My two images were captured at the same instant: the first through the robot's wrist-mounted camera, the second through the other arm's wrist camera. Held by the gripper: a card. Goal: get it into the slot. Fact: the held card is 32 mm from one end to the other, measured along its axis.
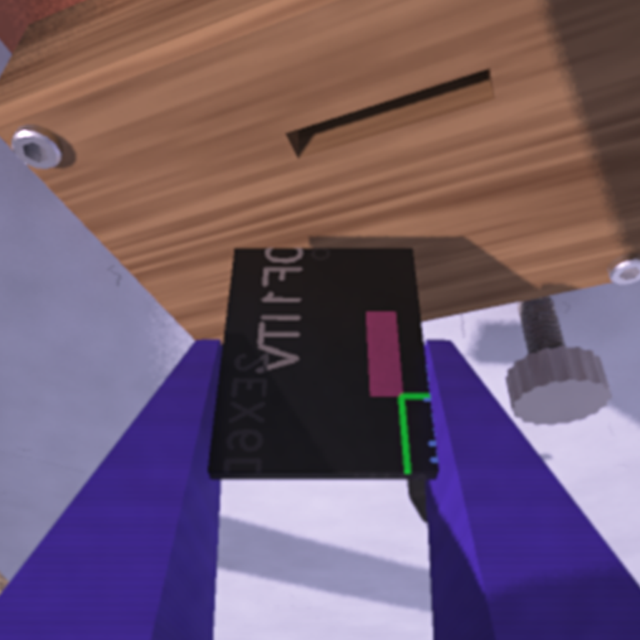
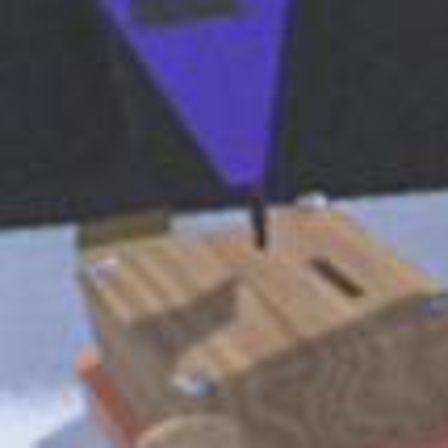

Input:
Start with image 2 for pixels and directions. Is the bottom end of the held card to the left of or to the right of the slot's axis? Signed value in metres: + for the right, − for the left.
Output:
-0.0136
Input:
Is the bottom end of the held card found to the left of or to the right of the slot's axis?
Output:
Left
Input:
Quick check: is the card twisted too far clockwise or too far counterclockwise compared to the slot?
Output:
clockwise
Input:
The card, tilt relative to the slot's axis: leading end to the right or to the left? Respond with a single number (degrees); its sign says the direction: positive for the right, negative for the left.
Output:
0
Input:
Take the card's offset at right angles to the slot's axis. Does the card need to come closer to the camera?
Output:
Yes.
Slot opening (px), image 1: [387, 116]
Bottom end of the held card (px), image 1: [323, 252]
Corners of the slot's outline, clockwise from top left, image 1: [284, 133], [489, 68], [494, 99], [297, 159]
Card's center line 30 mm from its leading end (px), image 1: [323, 458]
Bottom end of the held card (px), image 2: [262, 230]
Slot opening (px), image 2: [335, 277]
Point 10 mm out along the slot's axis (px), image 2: [327, 234]
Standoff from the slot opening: 0.0102 m
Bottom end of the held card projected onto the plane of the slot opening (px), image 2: [271, 273]
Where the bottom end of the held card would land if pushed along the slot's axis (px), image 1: [323, 200]
